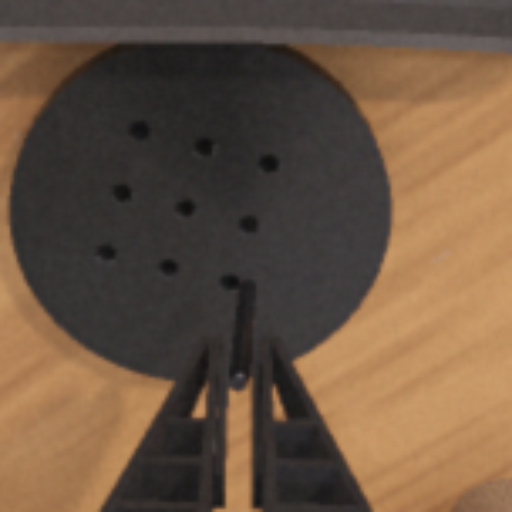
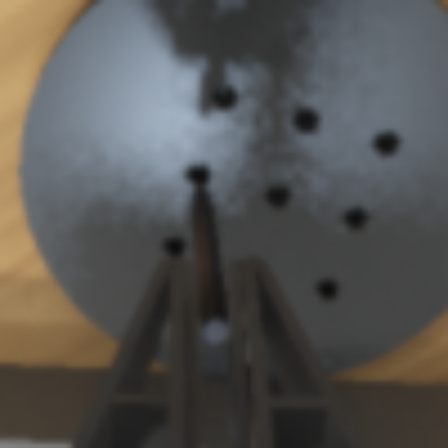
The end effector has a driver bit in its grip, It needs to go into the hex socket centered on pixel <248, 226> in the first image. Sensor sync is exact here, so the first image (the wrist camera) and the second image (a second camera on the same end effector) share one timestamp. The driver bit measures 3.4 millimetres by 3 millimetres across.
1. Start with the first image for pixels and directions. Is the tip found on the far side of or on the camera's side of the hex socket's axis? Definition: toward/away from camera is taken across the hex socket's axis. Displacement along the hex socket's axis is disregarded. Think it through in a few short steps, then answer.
The first image: tip at (248, 286), hex socket at (248, 226)
The second image: tip at (200, 197), hex socket at (199, 175)
Let g be the gap along the axis, d the offset away from the first image's camera, and s the offset to the right in the first image
s ≈ -0.8 mm
In the first image it looks 10.3 mm out along the axis: 0.44 g + 0.9 d = 10.3
In the second image it looks 2.8 mm out along the axis: 0.43 g - 0.9 d + 0.1 s = 2.8
Solving: g = 15.1 mm, d = 4.0 mm
Answer: far side
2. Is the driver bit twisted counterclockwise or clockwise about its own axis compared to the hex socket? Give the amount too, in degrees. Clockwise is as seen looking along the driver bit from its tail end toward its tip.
Hard to tell from this view: somewhere between 20° clockwise and 26° counterclockwise. A closer look or another angle would help.
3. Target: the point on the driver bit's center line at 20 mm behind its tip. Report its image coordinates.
(242, 345)
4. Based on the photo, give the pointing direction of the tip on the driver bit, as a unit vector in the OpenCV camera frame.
[0.07, -0.54, 0.84]
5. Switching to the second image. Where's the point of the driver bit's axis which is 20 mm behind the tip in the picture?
(209, 277)
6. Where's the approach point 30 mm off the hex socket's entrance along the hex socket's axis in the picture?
(193, 282)
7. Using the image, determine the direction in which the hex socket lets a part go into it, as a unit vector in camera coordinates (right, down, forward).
[0.07, -0.43, 0.90]
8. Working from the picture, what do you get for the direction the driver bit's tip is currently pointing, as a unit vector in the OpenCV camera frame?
[-0.01, -0.45, 0.89]
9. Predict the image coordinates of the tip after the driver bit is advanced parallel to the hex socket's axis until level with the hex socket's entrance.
(203, 149)
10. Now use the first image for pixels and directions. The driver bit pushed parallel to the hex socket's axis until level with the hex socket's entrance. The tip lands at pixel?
(245, 246)
